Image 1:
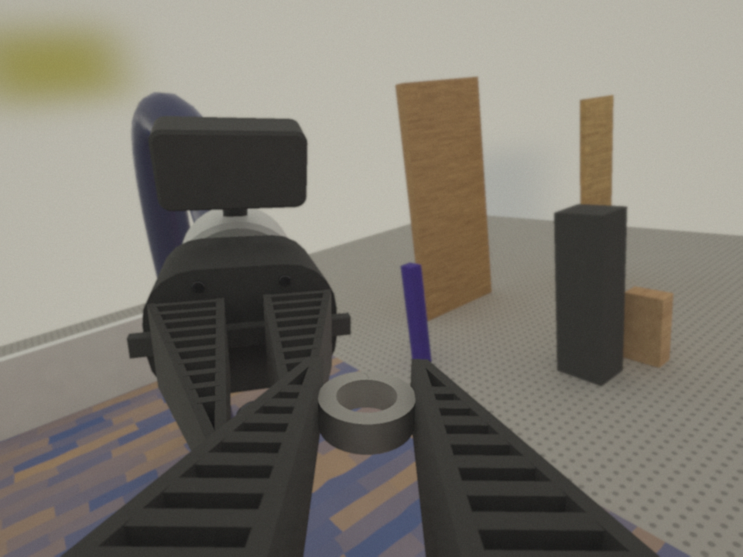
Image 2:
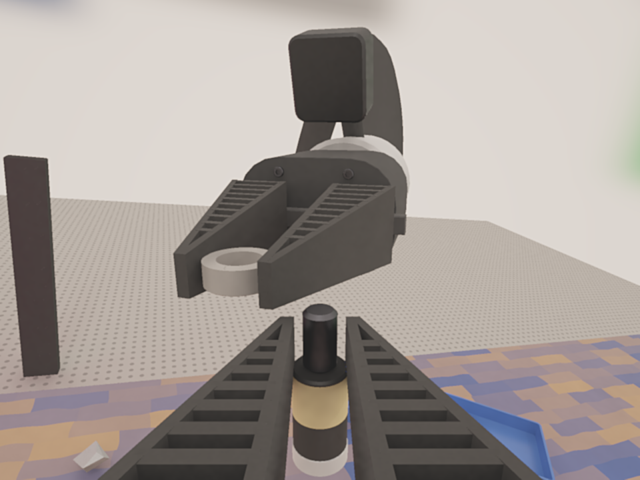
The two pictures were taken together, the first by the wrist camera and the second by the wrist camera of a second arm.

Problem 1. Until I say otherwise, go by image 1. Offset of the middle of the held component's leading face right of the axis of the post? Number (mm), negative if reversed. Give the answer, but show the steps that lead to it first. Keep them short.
Leading end at [366, 424], post at [256, 408]
Gap along the axis ≈ 1.4 mm
Pushed straight on, it lands at [366, 429]
Its miss has a component of 109.6 px right
Scale that way ≈ 4.09 px/mm
Offset = 109.6 / 4.09 = 26.8 mm
So: 26.8
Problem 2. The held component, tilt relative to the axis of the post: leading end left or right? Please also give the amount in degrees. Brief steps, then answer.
Leading end at [366, 424]
10 mm back along its center line: [366, 387]
If it were straight, that would be at [366, 387]
The difference has a component of 0.0 px left
At about 4.29 px/mm, that's 0.0 / 4.29 = 0.0 mm
Its tail end leans asin(0.0 / 10) = 0° that way
So: 0 degrees
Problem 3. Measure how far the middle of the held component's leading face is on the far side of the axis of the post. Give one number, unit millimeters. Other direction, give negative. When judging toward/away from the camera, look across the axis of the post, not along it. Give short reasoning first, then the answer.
Image 1: leading end at [366, 424], post at [256, 408]
Image 2: leading end at [240, 282], post at [319, 309]
Let g be the gap along the axis, d the offset away from image 1's camera, and s the offset to the right in image 1
s ≈ 26.8 mm
In image 1 it looks -7.1 mm out along the axis: 0.85 g + 0.53 d - 0.07 s = -7.1
In image 2 it looks 8.2 mm out along the axis: 0.9 g - 0.42 d + 0.06 s = 8.2
Solving: g = 1.6 mm, d = -12.4 mm
So: -12.4
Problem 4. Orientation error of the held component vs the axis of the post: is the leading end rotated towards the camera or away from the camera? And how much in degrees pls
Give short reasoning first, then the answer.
Leading end at [366, 424]
10 mm back along its center line: [366, 387]
If it were straight, that would be at [366, 387]
The difference has a component of 0.0 px towards the camera
At about 2.31 px/mm, that's 0.0 / 2.31 = 0.0 mm
Its tail end leans asin(0.0 / 10) = 0° that way
So: 0 degrees
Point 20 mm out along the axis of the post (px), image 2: [319, 239]
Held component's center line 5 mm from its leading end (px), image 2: [240, 267]
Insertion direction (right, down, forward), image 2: [0.00, 0.96, 0.27]
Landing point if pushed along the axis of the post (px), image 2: [241, 286]
